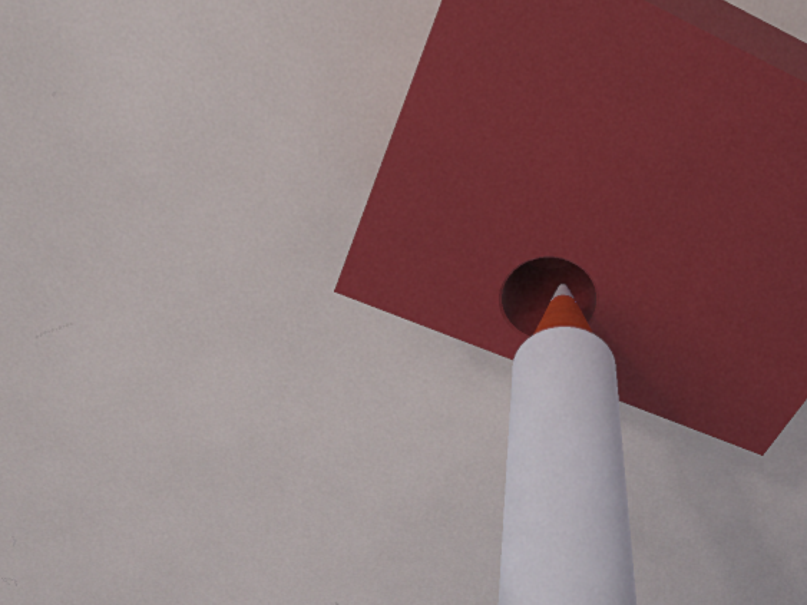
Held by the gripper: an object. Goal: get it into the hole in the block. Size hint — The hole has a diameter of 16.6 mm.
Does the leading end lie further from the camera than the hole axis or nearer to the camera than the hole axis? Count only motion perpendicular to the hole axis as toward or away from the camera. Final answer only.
Nearer
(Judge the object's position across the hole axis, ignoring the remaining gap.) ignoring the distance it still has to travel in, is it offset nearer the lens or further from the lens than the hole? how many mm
nearer the lens, 3.5 mm
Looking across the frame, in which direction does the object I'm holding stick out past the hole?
To the right.
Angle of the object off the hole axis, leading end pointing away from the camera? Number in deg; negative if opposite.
-2.3
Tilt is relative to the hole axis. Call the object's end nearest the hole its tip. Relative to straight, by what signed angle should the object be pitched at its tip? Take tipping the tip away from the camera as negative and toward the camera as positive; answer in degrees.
-2.3°
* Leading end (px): (562, 288)
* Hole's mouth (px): (549, 301)
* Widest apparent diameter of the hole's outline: 95 px
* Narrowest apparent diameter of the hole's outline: 82 px
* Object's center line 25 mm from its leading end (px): (564, 376)
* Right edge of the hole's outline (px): (596, 301)
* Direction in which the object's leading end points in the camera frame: [0.00, -0.61, 0.79]
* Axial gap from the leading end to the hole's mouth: 1.6 mm
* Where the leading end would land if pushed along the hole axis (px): (562, 283)
